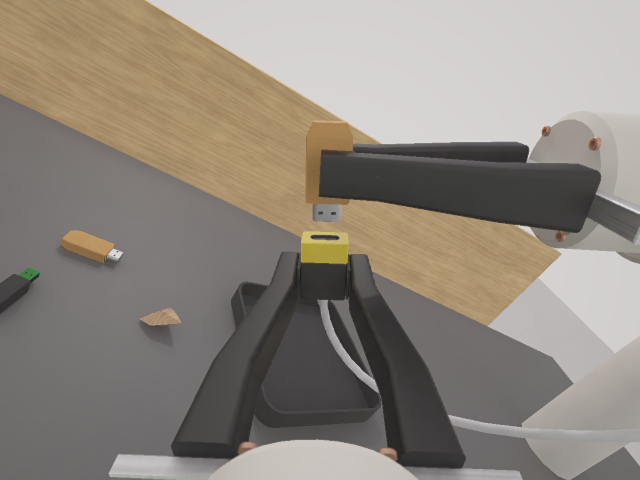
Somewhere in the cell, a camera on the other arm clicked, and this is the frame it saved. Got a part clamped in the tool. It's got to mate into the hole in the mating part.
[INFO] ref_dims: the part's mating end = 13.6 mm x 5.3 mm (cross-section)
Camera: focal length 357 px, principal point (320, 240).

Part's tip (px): (326, 220)
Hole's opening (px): (324, 237)
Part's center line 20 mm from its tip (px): (328, 178)
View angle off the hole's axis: 66°
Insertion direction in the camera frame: [-0.03, 0.91, 0.42]
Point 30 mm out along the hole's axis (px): (326, 177)
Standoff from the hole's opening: 9 mm
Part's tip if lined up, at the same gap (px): (325, 219)
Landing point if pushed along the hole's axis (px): (326, 237)
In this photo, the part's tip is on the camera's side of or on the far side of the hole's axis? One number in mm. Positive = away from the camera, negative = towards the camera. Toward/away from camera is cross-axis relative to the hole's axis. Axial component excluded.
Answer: 0
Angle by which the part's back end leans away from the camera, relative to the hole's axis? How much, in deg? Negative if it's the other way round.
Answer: 0
